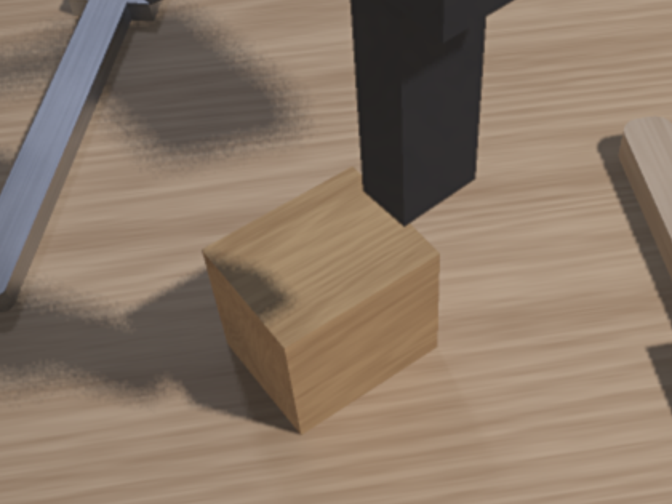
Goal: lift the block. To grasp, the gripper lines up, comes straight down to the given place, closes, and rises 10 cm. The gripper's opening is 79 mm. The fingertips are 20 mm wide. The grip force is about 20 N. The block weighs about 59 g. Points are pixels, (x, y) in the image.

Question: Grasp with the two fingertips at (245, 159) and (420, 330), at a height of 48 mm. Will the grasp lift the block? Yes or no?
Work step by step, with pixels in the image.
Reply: Way in: clear.
Between the pads: nothing. They close 2 mm short of it.
Answer: No
